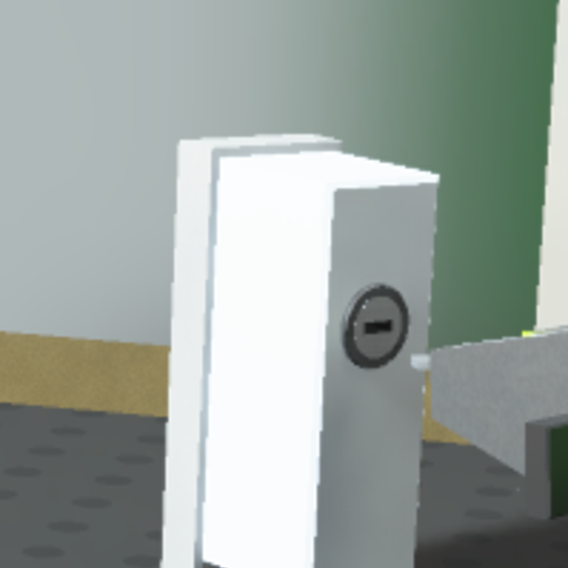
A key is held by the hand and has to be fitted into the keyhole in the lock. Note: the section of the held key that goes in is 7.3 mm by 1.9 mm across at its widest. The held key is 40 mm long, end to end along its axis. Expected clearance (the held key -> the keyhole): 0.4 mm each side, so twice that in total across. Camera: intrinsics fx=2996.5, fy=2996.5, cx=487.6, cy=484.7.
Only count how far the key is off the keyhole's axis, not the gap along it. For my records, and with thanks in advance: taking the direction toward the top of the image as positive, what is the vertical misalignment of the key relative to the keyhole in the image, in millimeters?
-4 mm
